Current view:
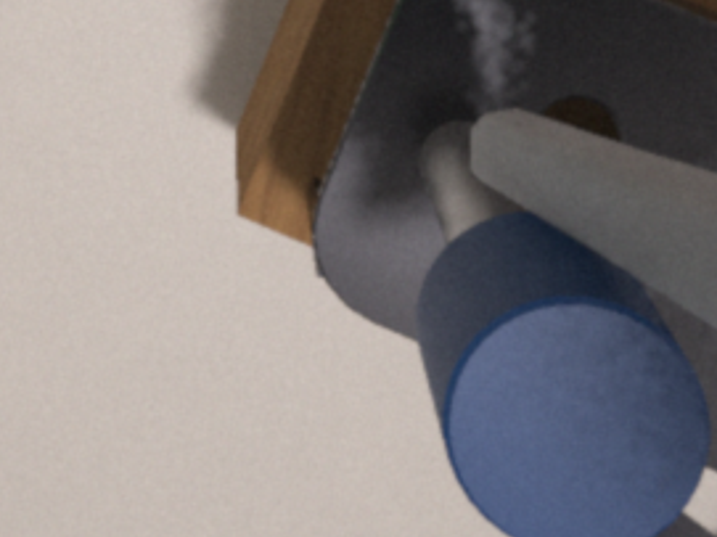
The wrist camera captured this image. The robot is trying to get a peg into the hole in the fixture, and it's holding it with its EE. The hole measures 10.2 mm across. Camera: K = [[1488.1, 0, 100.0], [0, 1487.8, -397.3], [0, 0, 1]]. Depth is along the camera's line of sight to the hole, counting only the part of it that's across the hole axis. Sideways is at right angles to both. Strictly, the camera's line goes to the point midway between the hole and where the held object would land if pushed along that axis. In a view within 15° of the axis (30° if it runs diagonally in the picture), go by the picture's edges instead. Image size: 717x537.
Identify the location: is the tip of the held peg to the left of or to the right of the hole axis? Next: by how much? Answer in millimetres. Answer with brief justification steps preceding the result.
Tip at [462, 162], hole at [578, 143]
Gap along the axis ≈ 6.7 mm
Pushed straight in, it lands at [453, 142]
Its miss has a component of 109.6 px to the left
Scale that way ≈ 8.44 px/mm
Offset = 109.6 / 8.44 = 13.0 mm
Final answer: left, 13.0 mm
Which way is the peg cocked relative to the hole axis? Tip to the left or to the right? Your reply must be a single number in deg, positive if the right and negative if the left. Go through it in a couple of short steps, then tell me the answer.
Tip at [462, 162]
50 mm back along its center line: [561, 393]
If it were straight, that would be at [558, 392]
The difference has a component of 1.7 px to the right
At about 12.3 px/mm, that's 1.7 / 12.3 = 0.1 mm
Its rear end leans asin(0.1 / 50) = 0° that way
Final answer: 0
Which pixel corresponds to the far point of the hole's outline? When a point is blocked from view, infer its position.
[598, 181]
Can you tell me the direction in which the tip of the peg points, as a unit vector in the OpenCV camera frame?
[0.08, 0.00, 1.00]
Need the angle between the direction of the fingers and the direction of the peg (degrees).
26°
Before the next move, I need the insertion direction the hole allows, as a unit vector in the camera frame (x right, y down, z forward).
[0.09, 0.00, 1.00]
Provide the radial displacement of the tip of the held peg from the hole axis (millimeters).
14.6 mm
